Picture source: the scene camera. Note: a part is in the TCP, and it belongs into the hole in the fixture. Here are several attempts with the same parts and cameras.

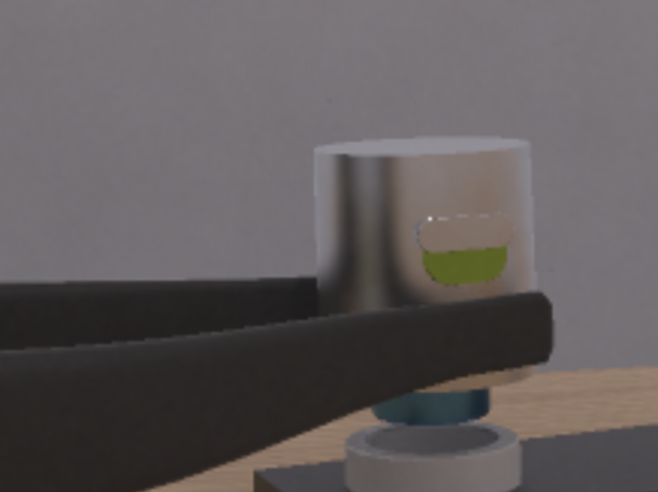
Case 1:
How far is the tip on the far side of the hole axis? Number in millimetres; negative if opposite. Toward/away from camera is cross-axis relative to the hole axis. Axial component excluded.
0
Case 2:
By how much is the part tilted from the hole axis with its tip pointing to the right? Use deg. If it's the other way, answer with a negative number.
0
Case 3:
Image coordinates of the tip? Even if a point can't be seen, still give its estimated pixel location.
(431, 412)
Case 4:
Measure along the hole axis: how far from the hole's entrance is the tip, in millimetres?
4 mm

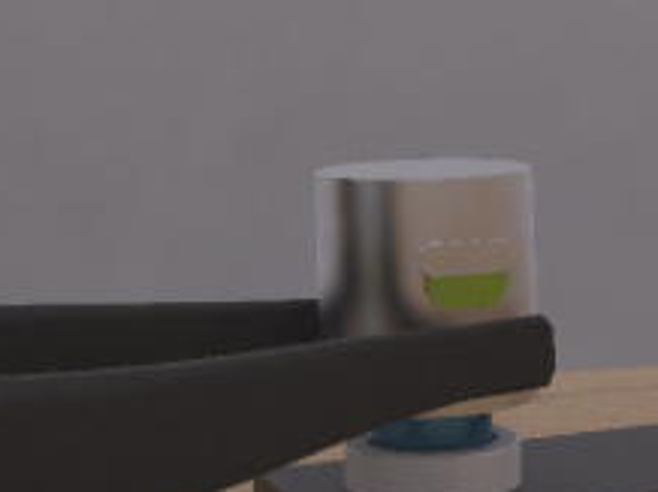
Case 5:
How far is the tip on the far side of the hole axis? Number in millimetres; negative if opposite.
0
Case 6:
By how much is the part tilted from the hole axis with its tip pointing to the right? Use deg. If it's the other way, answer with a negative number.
0
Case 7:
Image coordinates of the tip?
(432, 436)
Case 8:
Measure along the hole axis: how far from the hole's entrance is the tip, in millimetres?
0 mm

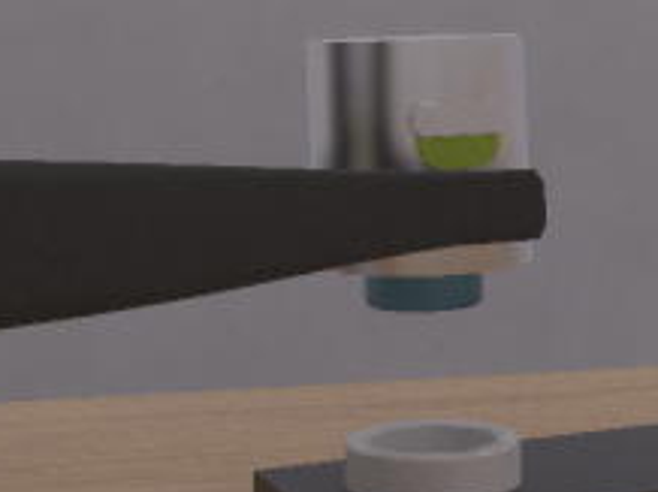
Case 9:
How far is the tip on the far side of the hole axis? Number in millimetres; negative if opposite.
0
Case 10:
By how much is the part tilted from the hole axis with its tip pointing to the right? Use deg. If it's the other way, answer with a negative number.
0
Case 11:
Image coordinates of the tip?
(424, 303)
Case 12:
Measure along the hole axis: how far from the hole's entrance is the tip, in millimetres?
22 mm
